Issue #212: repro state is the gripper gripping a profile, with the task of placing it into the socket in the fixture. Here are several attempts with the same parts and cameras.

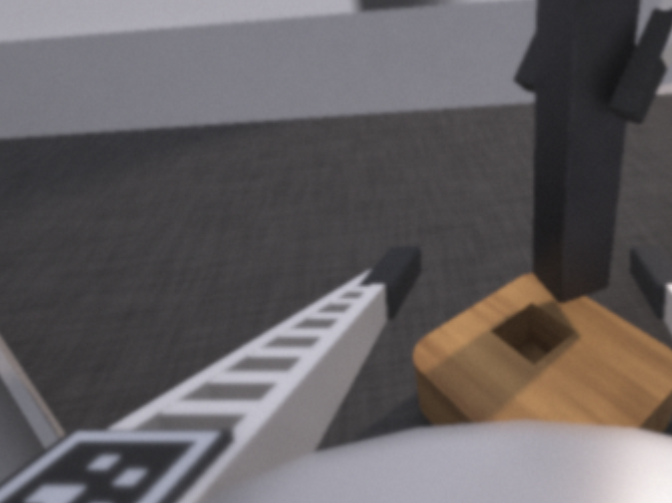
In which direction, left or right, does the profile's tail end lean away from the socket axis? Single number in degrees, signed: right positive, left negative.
-2
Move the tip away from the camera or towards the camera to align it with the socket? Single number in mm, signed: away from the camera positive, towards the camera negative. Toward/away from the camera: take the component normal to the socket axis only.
-14.4
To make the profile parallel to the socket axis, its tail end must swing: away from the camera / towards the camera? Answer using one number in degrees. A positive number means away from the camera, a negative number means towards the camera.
-2

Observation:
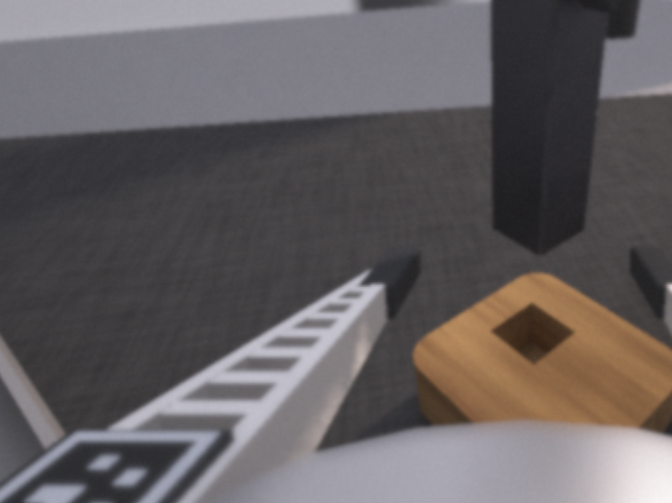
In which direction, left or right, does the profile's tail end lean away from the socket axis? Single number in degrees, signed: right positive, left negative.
0
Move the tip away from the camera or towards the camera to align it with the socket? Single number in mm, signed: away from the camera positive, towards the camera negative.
0.0
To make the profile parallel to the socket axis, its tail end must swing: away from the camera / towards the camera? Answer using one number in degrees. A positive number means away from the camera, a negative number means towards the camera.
0

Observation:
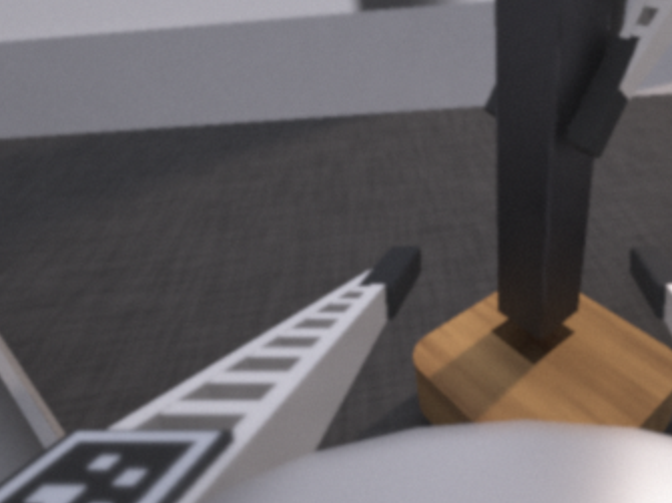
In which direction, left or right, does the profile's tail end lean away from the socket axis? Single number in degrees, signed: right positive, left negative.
0
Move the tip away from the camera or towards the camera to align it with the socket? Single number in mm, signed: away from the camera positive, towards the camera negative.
-2.5
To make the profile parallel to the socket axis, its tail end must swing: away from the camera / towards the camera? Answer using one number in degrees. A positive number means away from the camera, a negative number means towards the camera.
0
